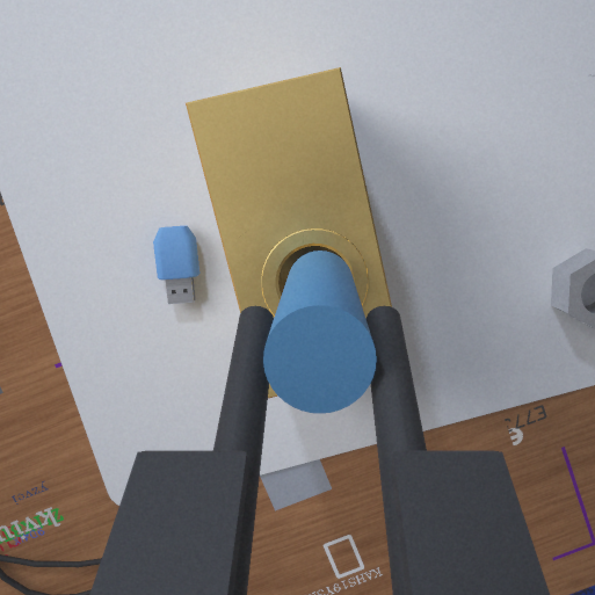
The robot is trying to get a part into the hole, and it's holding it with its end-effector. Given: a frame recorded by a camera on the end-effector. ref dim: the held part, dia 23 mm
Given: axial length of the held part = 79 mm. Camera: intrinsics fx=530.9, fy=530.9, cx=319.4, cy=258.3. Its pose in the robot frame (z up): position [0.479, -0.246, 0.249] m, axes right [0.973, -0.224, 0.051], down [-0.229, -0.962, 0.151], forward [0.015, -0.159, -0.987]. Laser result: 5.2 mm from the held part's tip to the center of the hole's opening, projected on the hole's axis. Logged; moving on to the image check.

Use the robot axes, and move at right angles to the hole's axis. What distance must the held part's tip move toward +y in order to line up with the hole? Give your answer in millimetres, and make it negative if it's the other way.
-0.4

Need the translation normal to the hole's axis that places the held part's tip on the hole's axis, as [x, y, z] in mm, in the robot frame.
[-1.8, -0.4, 0.0]

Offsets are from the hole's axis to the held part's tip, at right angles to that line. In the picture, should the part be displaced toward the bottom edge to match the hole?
Yes

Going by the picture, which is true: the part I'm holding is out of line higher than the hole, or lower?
higher

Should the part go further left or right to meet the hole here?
left

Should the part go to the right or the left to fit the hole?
It should go to the left.

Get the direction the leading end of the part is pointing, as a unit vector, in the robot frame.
[0.05, -0.01, -1.00]

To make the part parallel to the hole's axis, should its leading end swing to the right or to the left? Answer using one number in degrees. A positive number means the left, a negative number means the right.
3

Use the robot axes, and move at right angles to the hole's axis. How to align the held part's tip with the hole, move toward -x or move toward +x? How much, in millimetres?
1.8 mm -x
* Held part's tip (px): (320, 283)
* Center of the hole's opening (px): (315, 282)
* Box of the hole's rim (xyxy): [278, 246, 351, 317]
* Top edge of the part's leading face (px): (320, 250)
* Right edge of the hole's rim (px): (351, 282)
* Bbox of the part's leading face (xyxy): [287, 250, 352, 314]
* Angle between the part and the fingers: 25 degrees
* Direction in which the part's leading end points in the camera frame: [0.00, -0.15, 0.99]
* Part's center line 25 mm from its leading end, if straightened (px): (324, 299)
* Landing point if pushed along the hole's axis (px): (319, 280)
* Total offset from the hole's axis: 1.8 mm
